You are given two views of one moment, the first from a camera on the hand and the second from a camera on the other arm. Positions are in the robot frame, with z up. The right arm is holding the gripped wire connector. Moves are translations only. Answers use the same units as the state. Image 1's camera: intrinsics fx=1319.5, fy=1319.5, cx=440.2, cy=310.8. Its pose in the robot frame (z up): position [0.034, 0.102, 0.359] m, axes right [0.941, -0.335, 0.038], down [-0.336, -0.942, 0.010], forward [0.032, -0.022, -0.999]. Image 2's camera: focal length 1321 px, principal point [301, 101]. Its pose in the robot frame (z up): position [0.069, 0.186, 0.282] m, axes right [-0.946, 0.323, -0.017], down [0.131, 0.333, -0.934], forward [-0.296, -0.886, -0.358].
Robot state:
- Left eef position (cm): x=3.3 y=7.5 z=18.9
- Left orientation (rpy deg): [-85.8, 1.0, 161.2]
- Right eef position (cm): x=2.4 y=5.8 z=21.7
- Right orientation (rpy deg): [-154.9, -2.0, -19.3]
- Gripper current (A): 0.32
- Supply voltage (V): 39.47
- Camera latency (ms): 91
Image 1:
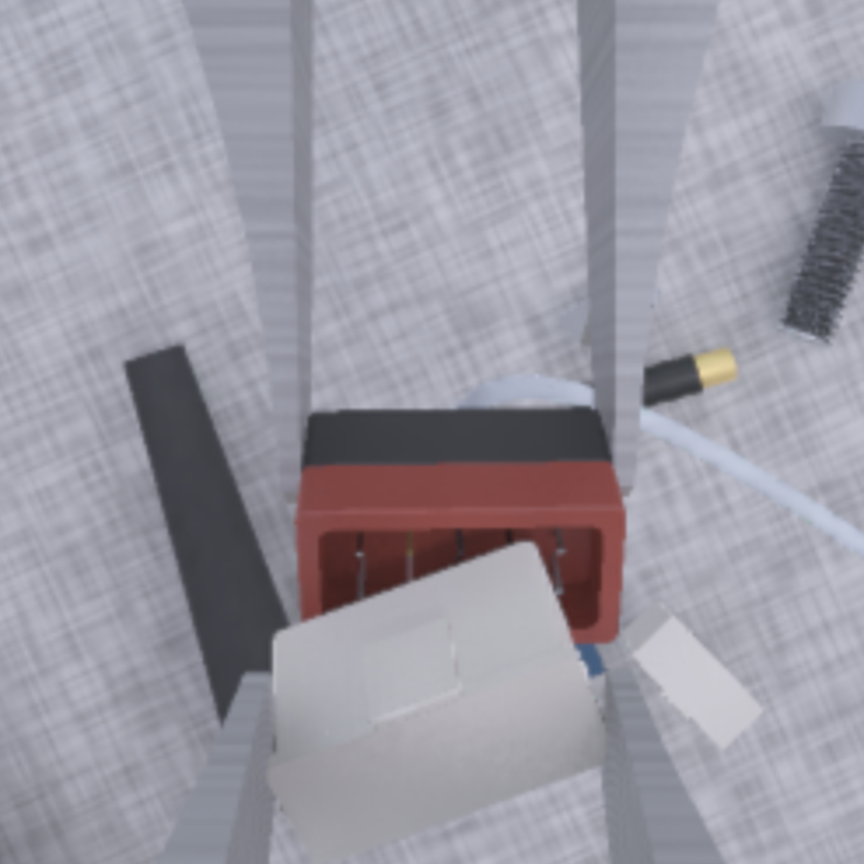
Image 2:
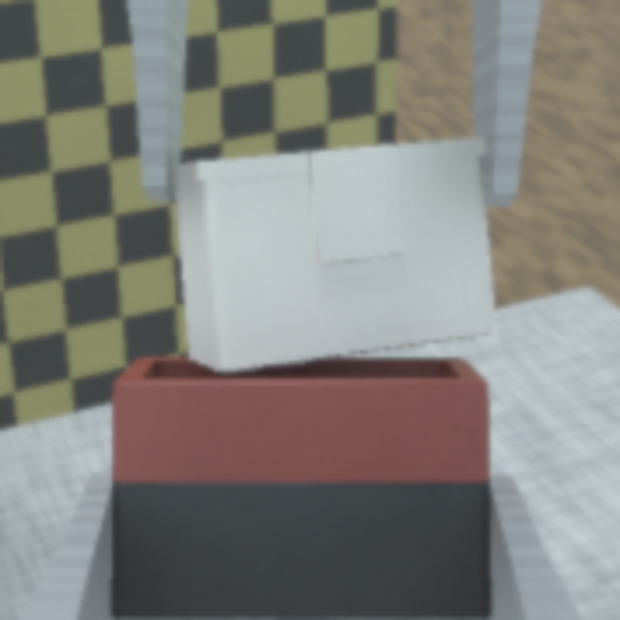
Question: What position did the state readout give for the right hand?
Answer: x=2.4 y=5.8 z=21.7
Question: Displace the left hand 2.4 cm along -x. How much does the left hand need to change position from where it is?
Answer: x=-2.4 y=0.0 z=0.0
